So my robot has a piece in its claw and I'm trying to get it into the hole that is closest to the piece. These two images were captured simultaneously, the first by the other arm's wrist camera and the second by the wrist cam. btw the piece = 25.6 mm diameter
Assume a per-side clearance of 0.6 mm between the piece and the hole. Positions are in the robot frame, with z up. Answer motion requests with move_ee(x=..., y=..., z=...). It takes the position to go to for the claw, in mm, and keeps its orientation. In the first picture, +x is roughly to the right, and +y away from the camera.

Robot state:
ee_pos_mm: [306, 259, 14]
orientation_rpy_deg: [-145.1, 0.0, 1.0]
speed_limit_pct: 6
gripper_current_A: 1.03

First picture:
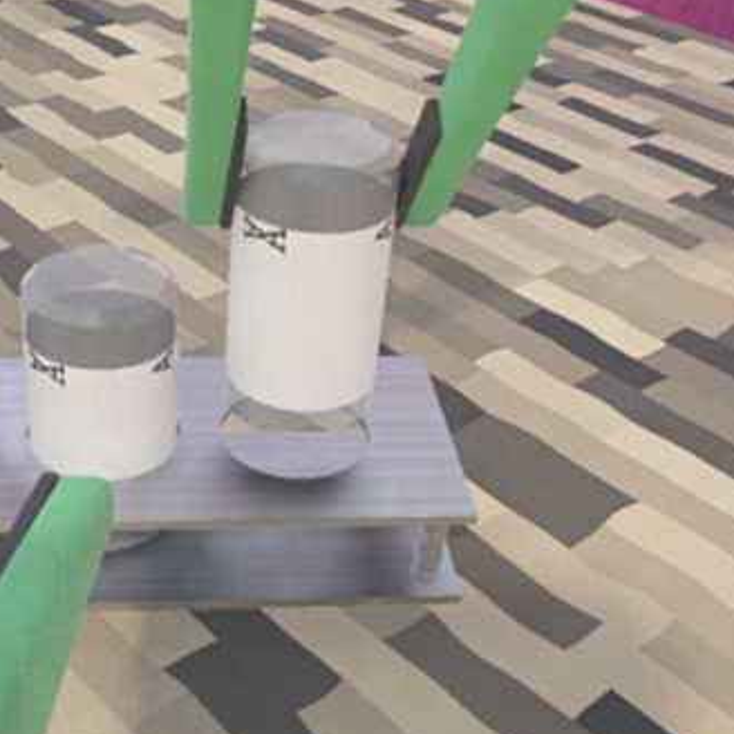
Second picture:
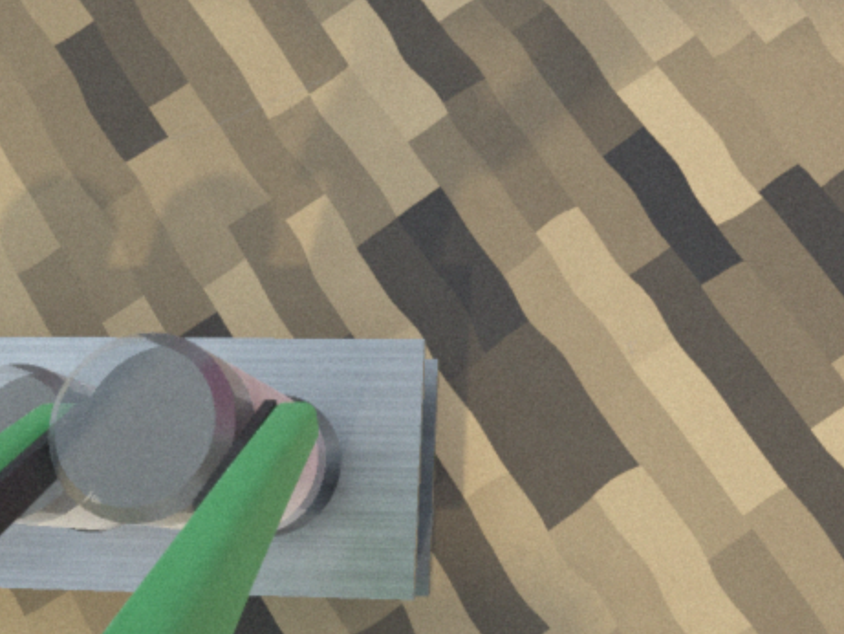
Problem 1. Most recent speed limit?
6%
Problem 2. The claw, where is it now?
[306, 259, 14]
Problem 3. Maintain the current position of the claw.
move_ee(x=306, y=259, z=14)
